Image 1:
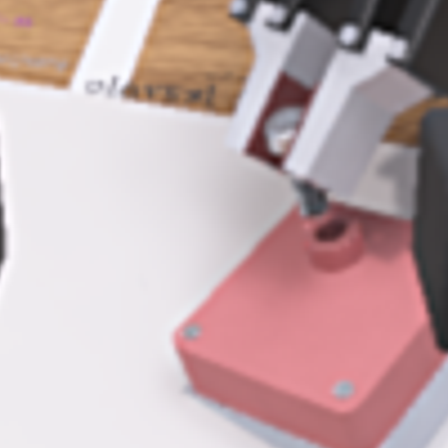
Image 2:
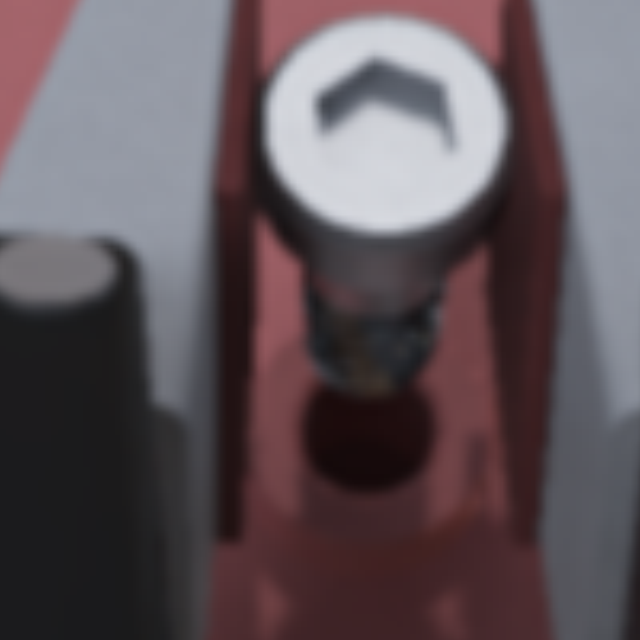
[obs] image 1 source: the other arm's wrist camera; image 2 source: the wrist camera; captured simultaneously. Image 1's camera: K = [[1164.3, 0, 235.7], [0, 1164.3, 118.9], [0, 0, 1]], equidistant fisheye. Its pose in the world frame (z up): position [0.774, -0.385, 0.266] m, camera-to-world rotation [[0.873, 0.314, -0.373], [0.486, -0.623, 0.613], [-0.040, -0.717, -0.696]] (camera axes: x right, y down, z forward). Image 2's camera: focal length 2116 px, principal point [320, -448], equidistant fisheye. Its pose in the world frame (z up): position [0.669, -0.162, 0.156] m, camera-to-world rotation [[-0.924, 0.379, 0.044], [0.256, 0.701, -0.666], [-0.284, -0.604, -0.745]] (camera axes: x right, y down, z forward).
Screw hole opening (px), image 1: [330, 230]
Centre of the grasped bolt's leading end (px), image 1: [315, 209]
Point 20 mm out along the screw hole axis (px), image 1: [312, 171]
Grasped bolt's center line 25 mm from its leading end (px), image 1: [292, 132]
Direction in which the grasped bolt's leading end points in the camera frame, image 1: [0.27, 0.80, 0.54]
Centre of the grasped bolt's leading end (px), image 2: [371, 334]
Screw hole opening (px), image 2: [368, 427]
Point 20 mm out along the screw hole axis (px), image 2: [378, 316]
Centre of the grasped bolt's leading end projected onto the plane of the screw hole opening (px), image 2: [366, 385]
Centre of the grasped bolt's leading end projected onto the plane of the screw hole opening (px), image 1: [323, 236]
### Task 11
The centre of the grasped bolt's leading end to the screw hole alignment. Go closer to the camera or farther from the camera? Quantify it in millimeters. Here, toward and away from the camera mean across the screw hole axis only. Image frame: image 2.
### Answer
Closer, 2.8 mm
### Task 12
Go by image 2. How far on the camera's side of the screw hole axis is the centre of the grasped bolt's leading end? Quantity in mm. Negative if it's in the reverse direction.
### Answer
-2.8
